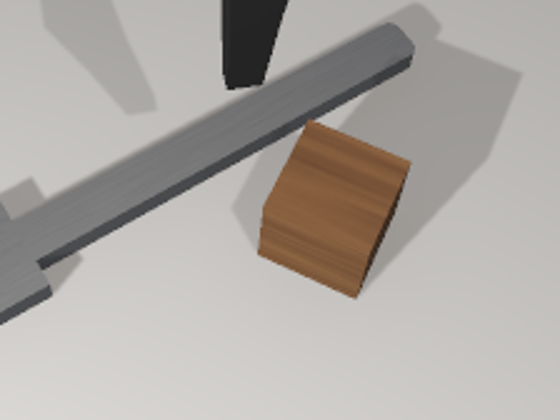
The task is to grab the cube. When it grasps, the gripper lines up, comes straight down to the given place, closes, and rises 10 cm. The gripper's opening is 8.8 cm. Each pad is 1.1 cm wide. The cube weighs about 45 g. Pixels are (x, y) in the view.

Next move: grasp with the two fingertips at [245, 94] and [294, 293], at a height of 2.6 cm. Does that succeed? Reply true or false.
false
